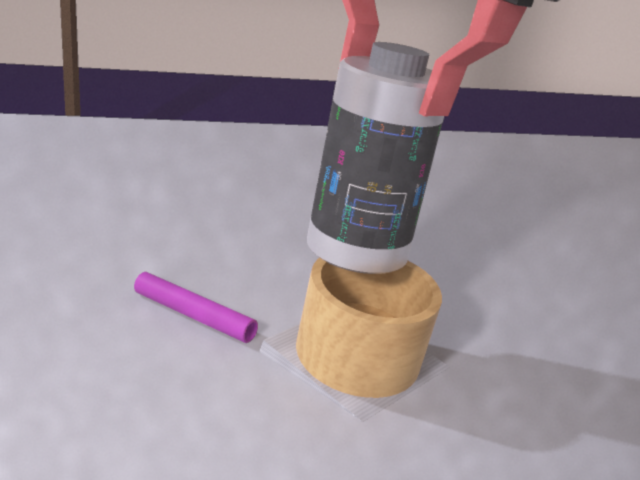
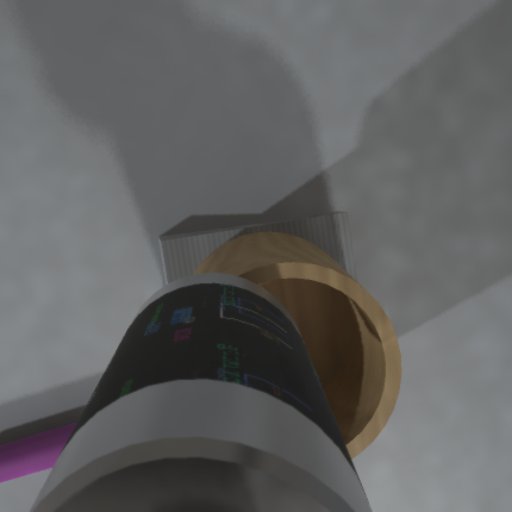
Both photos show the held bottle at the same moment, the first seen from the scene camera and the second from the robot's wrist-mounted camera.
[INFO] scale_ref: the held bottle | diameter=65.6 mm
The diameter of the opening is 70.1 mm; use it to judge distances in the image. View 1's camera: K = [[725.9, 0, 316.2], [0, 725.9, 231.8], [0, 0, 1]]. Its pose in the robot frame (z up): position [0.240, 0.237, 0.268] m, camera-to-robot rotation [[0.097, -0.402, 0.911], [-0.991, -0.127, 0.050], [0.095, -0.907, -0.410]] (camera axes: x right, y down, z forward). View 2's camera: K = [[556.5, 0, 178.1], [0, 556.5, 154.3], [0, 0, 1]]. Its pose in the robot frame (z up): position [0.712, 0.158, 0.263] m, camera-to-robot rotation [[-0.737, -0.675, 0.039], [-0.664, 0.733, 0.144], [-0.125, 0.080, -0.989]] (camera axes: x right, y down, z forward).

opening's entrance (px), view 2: (291, 371)
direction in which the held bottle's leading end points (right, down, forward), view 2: [0.08, -0.01, 1.00]
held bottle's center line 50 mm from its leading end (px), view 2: (209, 432)
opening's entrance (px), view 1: (376, 283)

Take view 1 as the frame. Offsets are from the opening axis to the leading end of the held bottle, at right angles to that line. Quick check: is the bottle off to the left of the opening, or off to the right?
It's off to the left.
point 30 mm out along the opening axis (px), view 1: (388, 241)
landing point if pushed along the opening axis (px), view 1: (355, 257)
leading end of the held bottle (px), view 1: (356, 250)

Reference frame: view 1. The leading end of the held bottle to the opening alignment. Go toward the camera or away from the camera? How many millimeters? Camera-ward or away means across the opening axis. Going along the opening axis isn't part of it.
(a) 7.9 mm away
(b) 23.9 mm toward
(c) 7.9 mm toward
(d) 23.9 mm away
b

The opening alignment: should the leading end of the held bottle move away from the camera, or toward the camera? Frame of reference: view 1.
toward
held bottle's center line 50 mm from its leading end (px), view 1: (372, 178)

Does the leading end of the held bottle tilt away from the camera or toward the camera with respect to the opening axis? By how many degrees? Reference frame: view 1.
toward, 5°
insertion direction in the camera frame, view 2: [0.01, -0.06, 1.00]

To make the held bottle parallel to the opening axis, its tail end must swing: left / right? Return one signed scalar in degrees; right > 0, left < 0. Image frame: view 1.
1

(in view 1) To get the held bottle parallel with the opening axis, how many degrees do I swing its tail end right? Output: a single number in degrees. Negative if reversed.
1
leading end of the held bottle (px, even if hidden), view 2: (213, 362)
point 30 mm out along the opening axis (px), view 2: (309, 414)
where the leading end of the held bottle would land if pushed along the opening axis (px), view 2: (212, 356)
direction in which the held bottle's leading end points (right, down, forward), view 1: [-0.17, 0.90, 0.40]

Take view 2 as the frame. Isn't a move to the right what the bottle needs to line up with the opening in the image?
Yes

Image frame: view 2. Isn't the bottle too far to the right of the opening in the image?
No

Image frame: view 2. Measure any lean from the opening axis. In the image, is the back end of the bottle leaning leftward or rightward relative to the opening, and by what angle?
Leftward, 3°

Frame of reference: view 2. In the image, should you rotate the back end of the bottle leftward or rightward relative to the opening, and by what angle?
Rightward, 3°
